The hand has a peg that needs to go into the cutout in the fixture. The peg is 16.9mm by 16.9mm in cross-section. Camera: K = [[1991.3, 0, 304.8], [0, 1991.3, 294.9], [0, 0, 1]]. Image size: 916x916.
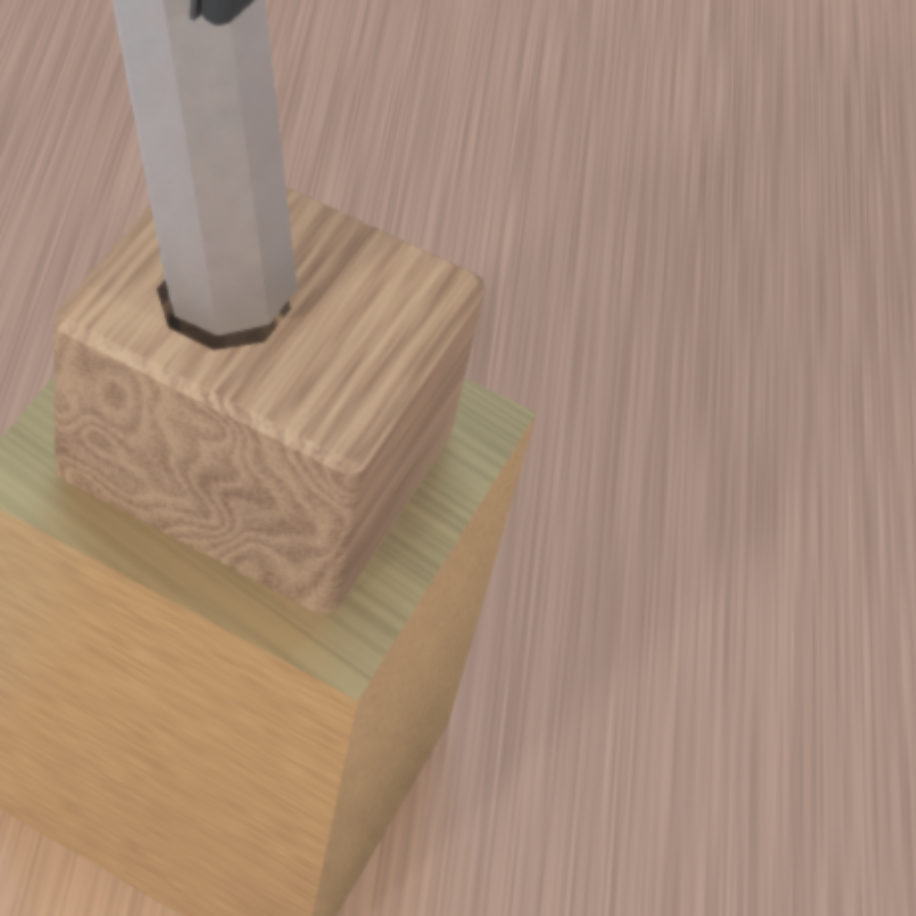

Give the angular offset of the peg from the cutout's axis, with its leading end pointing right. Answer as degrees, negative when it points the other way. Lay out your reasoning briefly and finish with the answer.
Leading end at (230, 282)
30 mm back along its center line: (207, 127)
If it were straight, that would be at (244, 122)
The difference has a component of 36.9 px left
At about 8.09 px/mm, that's 36.9 / 8.09 = 4.6 mm
Its rear end leans asin(4.6 / 30) = 9° that way, so its leading end points right
So: +9
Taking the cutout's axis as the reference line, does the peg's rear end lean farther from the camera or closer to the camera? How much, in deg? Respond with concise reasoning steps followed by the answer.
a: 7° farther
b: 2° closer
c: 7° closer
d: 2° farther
If it were straight, the peg would be seen about 42° from end-on
It's seen about 40° from end-on
Its rear end leans 42 - 40 = 2° closer to the camera, so its leading end points farther from the camera
So: b
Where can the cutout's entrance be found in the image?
(223, 298)
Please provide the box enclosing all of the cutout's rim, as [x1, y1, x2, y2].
[158, 250, 289, 349]
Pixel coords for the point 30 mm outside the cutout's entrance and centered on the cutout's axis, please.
(237, 141)
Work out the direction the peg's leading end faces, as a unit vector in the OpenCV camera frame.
[0.07, 0.63, 0.77]
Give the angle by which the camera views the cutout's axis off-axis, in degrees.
41°
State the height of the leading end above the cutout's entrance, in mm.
3.4 mm
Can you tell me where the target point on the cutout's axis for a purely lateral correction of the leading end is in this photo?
(225, 282)
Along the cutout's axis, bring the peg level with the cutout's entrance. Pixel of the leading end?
(229, 299)
